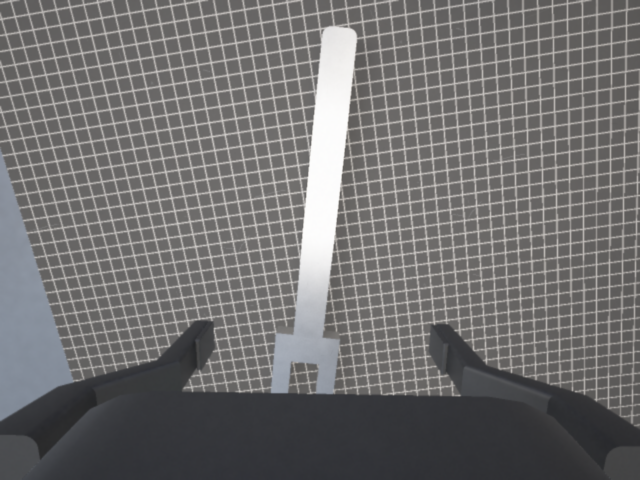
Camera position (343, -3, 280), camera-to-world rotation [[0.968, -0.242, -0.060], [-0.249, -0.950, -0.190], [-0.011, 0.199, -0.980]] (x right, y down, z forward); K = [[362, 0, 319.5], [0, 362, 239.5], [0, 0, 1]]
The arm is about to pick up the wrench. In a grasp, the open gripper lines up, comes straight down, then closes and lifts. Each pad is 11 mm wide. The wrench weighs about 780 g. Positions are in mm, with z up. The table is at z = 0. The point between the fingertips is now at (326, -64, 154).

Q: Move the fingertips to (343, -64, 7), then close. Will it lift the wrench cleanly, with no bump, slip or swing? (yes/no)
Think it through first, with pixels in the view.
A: Open fingertips: (291, 243) and (396, 245)
Their height above the table: 7 mm
Way in: clear.
The fingers overlap it by 6 mm from their tips.
Width at the pads: 23 mm
Once gripped, the pads press on it head-on.
Weight: about 780 g
Center of mass: (317, 245), 1 mm horizontally from the middle of where it's gripped
The pads can hold that.
Answer: yes

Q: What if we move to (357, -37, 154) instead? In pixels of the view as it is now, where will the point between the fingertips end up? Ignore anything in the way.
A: (385, 249)

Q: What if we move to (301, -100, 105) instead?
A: (292, 366)
